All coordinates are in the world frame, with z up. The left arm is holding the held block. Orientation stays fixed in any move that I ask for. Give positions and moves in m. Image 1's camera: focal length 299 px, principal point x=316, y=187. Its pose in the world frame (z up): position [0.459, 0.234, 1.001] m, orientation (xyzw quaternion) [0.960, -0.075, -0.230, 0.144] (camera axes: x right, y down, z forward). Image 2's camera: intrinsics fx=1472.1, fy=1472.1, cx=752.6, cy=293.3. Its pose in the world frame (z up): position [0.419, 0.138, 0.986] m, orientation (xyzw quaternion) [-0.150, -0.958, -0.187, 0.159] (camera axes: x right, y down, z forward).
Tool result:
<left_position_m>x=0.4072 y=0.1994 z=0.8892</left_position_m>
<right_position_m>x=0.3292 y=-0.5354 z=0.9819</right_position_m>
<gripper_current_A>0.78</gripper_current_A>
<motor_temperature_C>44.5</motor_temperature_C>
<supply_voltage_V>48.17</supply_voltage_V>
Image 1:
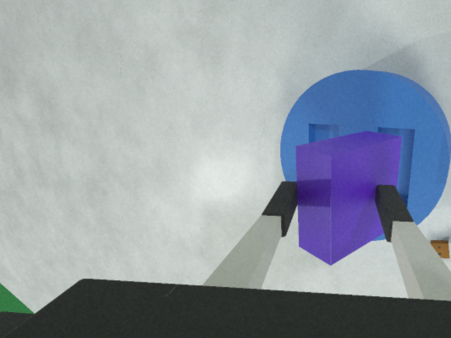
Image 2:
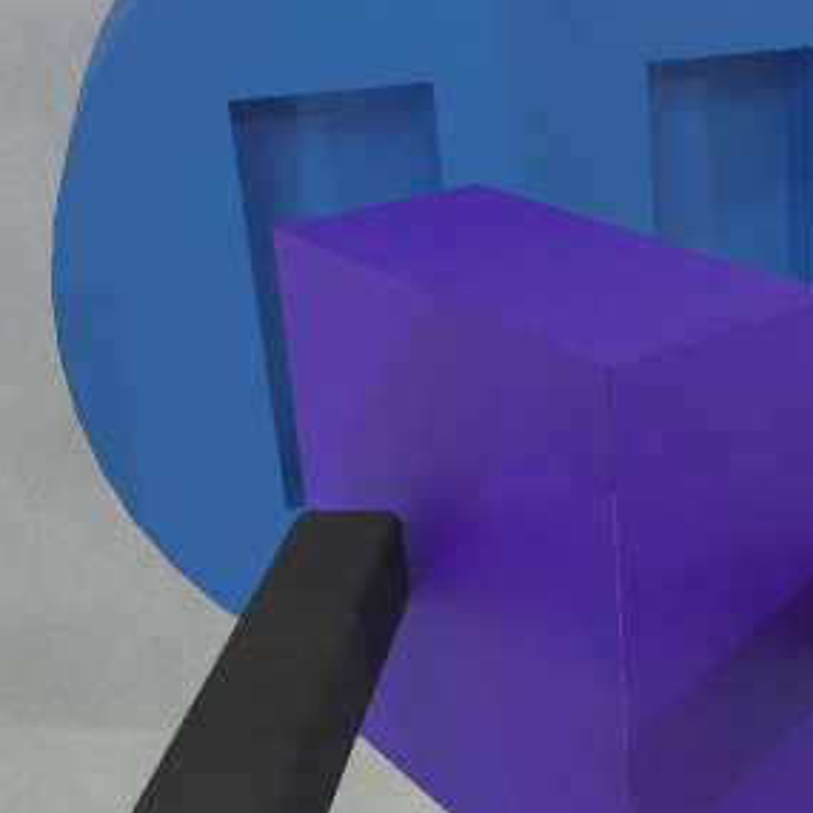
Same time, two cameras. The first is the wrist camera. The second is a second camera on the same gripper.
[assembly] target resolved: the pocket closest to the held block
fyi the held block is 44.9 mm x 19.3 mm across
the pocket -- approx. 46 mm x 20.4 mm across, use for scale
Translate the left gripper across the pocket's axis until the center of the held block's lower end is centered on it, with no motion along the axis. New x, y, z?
x=0.4063 y=0.1967 z=0.8892
